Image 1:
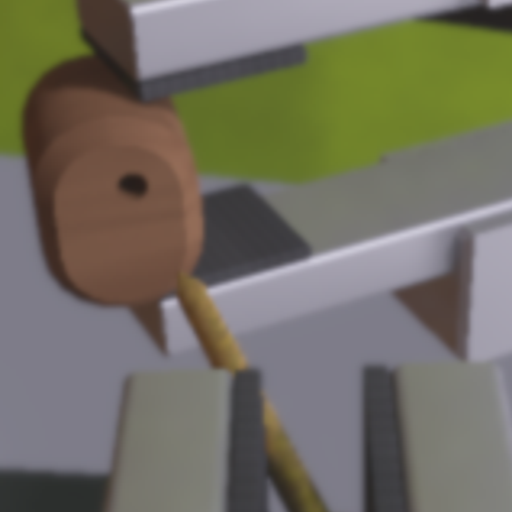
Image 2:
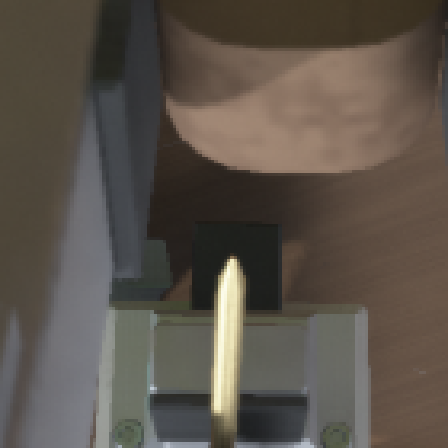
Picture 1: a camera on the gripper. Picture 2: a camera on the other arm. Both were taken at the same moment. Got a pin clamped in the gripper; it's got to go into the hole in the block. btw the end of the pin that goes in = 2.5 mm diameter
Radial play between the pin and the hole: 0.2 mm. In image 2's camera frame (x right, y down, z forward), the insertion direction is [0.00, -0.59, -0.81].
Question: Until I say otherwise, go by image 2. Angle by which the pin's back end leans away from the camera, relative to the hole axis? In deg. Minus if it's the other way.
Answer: -5
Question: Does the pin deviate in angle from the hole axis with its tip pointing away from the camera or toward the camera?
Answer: Away
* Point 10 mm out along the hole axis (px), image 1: (147, 241)
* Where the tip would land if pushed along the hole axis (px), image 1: (147, 166)
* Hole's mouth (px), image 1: (132, 187)
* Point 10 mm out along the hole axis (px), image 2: (252, 185)
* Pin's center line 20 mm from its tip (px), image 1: (246, 398)
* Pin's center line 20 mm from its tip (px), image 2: (226, 377)
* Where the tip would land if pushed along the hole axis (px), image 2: (223, 130)
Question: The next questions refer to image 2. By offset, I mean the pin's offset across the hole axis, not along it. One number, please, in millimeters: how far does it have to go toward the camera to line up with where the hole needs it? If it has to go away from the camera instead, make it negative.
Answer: -1.4 mm
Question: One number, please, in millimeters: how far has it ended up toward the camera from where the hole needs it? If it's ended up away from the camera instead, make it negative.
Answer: +1.4 mm
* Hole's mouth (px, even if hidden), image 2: (248, 112)
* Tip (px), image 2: (233, 256)
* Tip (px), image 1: (179, 273)
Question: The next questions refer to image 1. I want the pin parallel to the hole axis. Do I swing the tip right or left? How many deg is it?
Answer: 6° right
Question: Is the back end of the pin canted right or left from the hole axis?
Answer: Right
